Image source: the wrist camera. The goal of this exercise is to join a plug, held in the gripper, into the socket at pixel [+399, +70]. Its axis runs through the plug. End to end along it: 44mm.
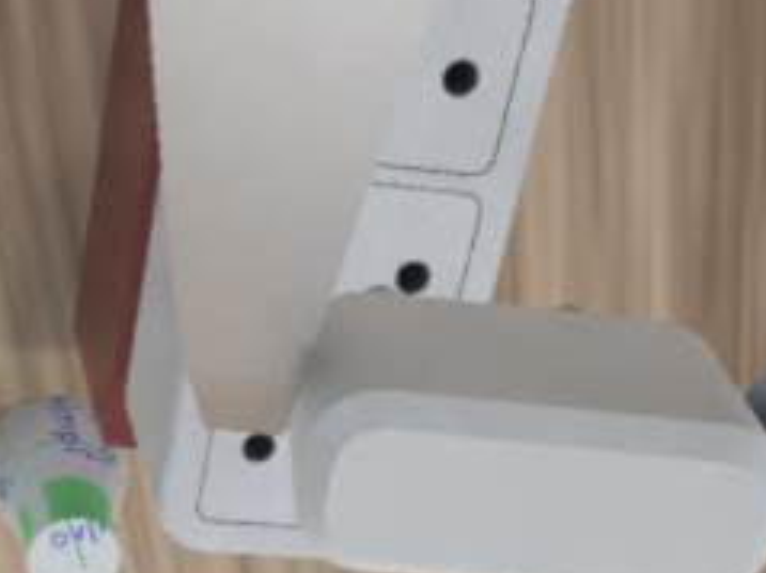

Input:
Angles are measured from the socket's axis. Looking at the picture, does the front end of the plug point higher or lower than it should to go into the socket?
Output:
lower
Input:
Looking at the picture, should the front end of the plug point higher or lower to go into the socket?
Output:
higher
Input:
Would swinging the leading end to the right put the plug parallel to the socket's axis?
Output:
no
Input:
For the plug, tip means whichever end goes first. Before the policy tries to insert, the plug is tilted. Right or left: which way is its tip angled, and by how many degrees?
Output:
Right, 10.0 degrees
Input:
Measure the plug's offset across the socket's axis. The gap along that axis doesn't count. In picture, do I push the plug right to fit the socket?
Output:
Yes
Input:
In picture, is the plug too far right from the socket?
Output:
No
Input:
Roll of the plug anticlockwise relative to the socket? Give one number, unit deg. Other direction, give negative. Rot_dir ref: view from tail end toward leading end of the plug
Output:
3.3
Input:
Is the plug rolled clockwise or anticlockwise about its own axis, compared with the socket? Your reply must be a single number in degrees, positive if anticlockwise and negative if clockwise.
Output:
3.3
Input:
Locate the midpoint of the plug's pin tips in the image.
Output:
(472, 313)
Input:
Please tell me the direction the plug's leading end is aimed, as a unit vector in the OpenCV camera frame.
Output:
[0.01, -0.47, 0.88]
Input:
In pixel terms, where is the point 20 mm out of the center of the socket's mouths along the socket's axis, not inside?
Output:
(438, 109)
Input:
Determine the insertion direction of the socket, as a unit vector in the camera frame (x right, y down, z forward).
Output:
[-0.16, -0.50, 0.85]
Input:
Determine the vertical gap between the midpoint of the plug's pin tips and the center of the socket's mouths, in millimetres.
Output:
88.4 mm
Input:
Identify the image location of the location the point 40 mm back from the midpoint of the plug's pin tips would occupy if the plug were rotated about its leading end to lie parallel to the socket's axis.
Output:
(621, 505)
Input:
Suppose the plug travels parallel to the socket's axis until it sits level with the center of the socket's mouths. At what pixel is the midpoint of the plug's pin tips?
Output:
(288, 75)
